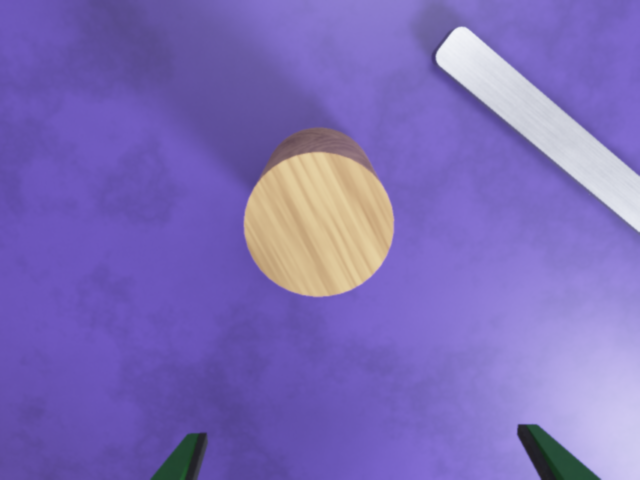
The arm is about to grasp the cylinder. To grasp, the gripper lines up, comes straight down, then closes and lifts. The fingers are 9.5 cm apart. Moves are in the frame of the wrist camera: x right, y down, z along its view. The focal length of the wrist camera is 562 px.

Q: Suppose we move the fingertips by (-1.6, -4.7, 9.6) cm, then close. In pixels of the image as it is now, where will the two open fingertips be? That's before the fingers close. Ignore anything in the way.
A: (214, 268) and (412, 262)

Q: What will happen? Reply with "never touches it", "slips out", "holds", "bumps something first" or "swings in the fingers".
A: slips out
